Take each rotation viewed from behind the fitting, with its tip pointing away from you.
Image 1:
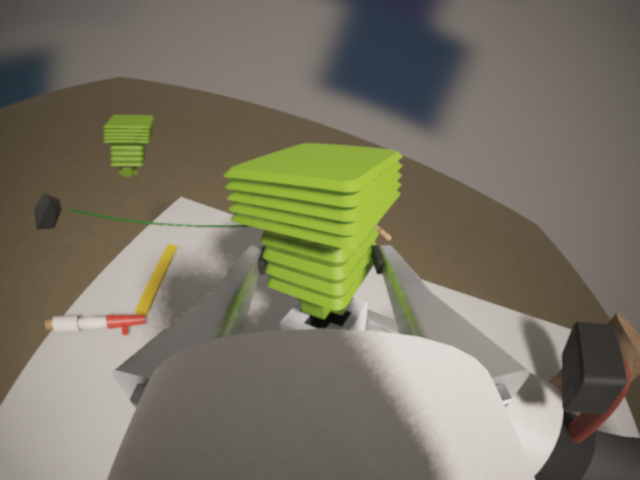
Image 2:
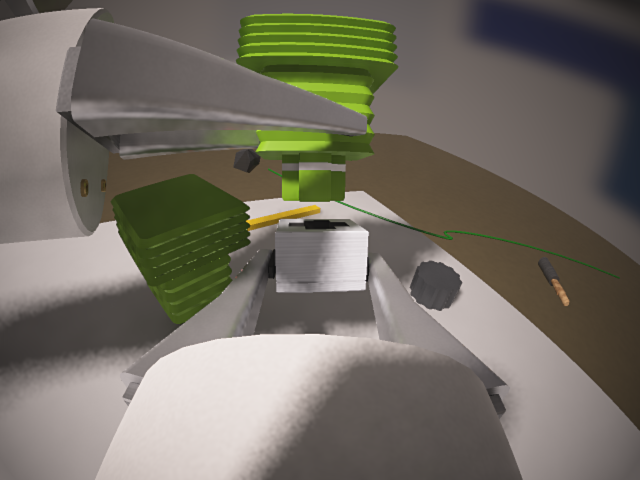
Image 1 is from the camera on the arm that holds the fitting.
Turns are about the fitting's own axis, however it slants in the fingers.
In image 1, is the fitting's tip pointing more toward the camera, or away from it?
Away
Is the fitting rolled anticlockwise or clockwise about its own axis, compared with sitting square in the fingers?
Clockwise
